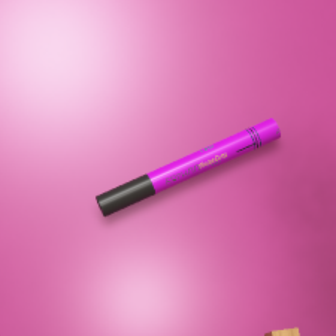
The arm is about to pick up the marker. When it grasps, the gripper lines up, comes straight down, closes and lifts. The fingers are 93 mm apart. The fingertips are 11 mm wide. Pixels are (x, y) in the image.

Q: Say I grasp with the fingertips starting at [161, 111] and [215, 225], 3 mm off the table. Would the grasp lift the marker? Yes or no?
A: Yes
